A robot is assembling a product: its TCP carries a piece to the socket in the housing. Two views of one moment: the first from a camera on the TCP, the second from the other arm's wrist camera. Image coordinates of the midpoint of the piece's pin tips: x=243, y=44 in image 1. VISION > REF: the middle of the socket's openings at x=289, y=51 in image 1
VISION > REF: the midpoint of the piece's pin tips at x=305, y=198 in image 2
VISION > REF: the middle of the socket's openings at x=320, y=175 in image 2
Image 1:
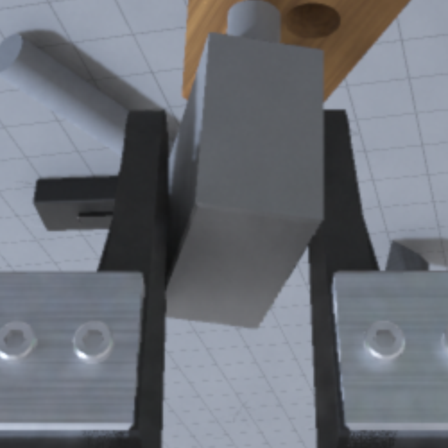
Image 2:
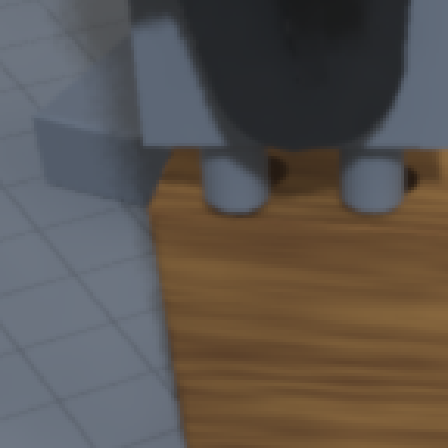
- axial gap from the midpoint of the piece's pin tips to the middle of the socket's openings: 1.5 mm
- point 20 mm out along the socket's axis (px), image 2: x=306, y=27
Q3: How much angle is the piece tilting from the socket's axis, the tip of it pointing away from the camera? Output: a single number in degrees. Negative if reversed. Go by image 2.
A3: 1.1
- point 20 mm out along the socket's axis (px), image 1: x=291, y=163
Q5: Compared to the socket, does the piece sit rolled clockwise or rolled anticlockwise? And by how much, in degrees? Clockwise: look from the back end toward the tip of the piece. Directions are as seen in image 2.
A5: anticlockwise, 11.0°
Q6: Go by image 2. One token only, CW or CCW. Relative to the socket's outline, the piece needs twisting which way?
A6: CW
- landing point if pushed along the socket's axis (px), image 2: x=306, y=209
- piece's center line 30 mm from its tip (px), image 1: x=232, y=227
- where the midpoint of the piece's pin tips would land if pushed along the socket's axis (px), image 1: x=243, y=36
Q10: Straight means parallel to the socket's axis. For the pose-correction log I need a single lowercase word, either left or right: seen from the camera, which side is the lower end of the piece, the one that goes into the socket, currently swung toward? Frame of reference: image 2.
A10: left
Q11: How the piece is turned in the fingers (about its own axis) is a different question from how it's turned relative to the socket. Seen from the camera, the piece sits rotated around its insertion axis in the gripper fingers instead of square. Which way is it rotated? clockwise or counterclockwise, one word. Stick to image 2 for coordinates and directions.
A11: clockwise
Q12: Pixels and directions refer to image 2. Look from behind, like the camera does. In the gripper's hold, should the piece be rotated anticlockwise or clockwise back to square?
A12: It should be rotated anticlockwise by 11.8 degrees.
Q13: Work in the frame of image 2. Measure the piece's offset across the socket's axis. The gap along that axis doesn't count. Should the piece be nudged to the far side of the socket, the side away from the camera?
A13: Yes
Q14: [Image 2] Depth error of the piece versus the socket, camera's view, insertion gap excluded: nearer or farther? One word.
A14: nearer
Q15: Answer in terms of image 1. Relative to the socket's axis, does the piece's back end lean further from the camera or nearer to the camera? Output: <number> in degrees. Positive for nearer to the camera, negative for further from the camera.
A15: -2.2
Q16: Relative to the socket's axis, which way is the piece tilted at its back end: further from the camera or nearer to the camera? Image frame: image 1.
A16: further
